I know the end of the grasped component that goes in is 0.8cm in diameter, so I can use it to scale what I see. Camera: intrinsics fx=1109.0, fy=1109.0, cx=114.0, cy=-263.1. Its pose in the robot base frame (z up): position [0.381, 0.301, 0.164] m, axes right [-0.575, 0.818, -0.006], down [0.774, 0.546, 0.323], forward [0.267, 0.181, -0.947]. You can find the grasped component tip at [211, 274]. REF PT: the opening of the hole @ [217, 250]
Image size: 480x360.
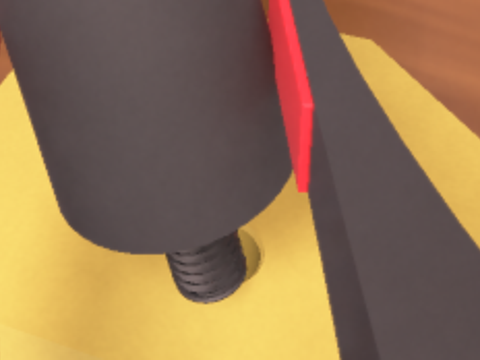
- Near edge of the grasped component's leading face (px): [211, 304]
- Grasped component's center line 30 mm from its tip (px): [138, 35]
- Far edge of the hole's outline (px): [217, 219]
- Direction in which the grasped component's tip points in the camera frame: [0.26, 0.91, 0.31]
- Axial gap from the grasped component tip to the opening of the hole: 1 mm
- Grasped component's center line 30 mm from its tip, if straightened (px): [213, 26]
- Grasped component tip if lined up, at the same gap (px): [217, 242]
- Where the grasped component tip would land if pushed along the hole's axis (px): [211, 282]
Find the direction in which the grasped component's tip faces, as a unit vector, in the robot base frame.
[0.64, 0.77, 0.00]
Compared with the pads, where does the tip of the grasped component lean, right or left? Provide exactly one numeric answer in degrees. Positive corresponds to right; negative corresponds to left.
13.8
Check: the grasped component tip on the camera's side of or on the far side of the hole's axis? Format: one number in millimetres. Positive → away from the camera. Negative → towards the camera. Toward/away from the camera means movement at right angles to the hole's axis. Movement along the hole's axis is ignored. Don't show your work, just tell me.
-4
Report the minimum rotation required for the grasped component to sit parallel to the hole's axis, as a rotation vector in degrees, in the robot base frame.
[0, 0, -14]
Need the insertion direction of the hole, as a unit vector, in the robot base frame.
[0.81, 0.59, 0.00]
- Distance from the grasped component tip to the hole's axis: 5 mm
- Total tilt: 13.8°
